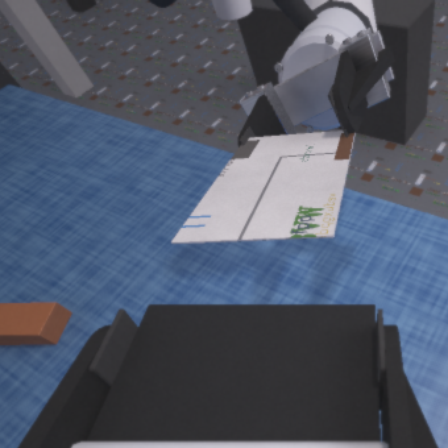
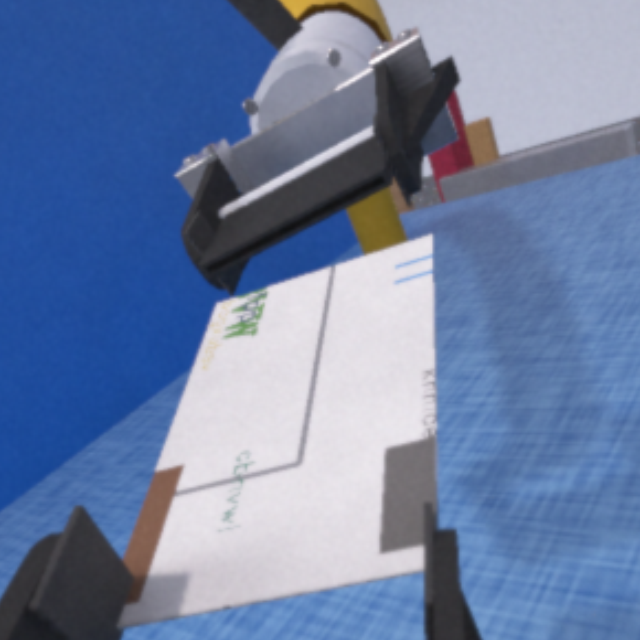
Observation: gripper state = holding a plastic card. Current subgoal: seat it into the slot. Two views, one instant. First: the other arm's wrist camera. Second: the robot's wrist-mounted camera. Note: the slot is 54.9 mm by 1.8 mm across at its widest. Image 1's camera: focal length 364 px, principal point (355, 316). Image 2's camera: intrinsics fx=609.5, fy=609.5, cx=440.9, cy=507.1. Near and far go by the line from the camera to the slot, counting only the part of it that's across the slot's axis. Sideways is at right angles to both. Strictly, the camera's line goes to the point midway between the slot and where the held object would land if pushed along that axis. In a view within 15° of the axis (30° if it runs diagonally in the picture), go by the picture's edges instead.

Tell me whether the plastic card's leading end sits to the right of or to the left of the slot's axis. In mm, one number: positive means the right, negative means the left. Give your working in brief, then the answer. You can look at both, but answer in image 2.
Tip at (320, 271), slot at (292, 226)
Gap along the axis ≈ 30.8 mm
Pushed straight in, it lands at (330, 221)
Its miss has a component of 36.2 px to the right
Scale that way ≈ 4.0 px/mm
Offset = 36.2 / 4.0 = 9.0 mm
Answer: 9.0
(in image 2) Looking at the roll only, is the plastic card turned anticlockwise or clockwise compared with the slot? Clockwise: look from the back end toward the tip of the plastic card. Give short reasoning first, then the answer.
Across its tip, its midline runs from (223, 303) to (426, 237)
Matched to the slot, that would run from (230, 312) to (422, 226)
So it's rolled about 6° clockwise
Answer: clockwise
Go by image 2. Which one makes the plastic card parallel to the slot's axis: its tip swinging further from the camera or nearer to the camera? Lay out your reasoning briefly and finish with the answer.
Tip at (320, 271)
50 mm back along its center line: (291, 424)
If it were straight, that would be at (296, 398)
The difference has a component of 27.2 px further from the camera
At about 4.61 px/mm, that's 27.2 / 4.61 = 5.9 mm
Its back end leans asin(5.9 / 50) = 7° that way, so its tip points nearer to the camera
Answer: further
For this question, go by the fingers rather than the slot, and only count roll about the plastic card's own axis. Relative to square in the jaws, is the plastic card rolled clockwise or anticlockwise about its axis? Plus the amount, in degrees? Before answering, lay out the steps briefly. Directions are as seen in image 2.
Across its tip, its midline runs from (223, 303) to (426, 237)
Square in the fingers, that would run from (207, 272) to (432, 271)
So it's rolled about 18° anticlockwise
Answer: anticlockwise, 18 deg
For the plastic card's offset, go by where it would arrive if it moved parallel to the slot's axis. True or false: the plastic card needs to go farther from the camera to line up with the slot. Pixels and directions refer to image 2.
True
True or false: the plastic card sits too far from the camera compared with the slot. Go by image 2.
False
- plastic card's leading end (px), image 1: (250, 240)
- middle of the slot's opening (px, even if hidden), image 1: (263, 309)
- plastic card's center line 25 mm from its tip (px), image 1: (269, 200)
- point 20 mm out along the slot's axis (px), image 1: (274, 256)
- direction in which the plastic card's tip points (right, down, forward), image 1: [-0.08, 0.73, -0.68]
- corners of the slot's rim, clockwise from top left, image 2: (207, 266), (380, 176), (383, 183), (211, 272)
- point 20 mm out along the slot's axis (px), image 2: (282, 258)
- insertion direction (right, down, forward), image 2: [-0.06, -0.71, 0.71]
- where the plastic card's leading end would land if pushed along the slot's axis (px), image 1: (229, 316)
